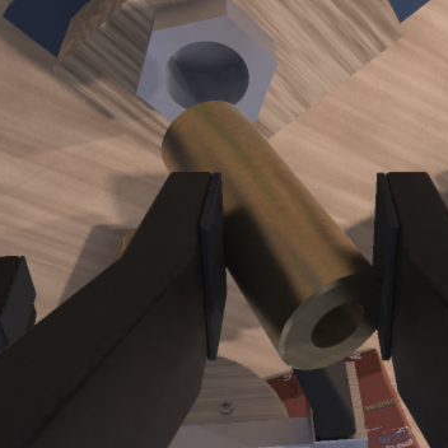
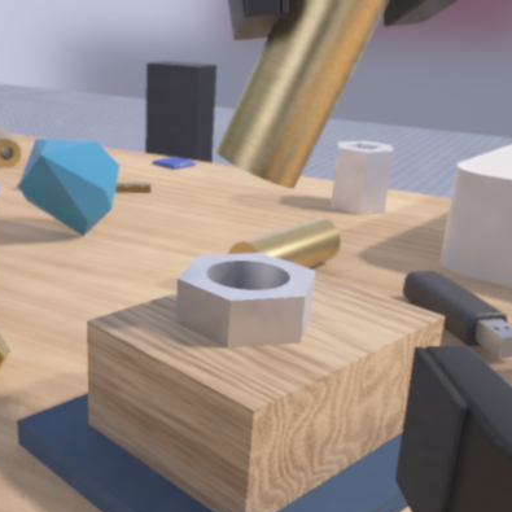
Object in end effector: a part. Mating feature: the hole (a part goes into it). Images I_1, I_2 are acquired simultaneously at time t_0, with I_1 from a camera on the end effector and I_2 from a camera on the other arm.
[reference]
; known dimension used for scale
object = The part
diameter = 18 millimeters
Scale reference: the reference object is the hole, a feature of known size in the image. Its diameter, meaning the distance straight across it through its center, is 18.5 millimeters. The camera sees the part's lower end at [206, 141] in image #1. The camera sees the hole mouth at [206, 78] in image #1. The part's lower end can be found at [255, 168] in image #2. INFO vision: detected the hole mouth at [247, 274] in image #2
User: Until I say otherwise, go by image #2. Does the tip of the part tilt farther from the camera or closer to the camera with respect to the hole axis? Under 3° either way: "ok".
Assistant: closer
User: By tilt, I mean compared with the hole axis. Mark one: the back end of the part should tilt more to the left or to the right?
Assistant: left
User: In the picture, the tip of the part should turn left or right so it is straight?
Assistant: right
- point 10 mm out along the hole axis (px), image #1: [206, 103]
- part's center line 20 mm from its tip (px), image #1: [250, 203]
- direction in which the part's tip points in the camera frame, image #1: [-0.47, -0.52, 0.71]
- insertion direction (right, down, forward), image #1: [-0.11, -0.59, 0.80]
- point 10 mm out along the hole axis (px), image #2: [250, 230]
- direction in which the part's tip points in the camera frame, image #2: [-0.39, 0.85, 0.35]
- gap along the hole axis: 23.3 mm
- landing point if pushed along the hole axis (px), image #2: [247, 274]
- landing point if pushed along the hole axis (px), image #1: [206, 78]
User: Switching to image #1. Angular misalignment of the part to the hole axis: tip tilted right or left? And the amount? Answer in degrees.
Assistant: 22° left
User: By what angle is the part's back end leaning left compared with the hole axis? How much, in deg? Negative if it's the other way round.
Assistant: -22
